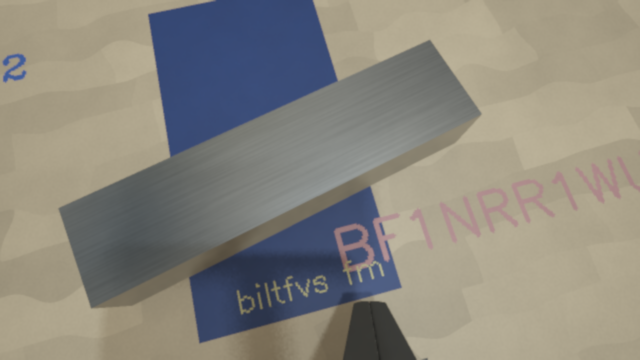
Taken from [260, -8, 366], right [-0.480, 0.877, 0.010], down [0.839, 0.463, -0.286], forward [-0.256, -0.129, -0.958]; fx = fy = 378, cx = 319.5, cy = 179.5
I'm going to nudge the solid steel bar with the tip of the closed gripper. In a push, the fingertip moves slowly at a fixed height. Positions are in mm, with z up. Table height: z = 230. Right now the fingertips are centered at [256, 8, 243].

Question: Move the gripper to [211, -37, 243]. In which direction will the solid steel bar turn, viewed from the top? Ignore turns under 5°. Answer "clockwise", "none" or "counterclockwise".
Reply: counterclockwise

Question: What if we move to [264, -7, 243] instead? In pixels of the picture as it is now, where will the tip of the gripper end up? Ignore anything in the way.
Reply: [312, 307]
